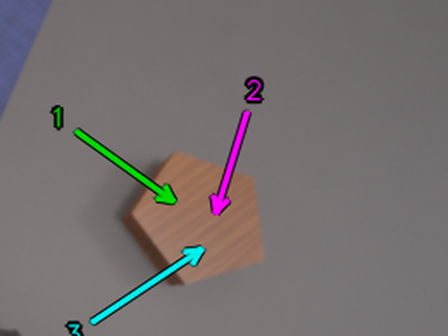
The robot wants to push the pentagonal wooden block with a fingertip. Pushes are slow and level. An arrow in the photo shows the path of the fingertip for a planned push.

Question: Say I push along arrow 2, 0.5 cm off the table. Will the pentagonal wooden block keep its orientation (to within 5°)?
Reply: No.
